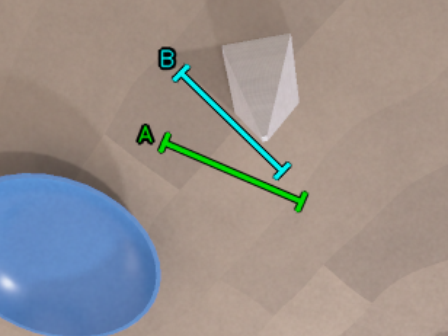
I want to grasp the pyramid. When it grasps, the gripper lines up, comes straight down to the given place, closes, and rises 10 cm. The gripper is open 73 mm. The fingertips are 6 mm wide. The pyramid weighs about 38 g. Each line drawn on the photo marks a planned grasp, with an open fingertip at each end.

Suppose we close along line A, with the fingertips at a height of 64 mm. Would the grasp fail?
Yes.
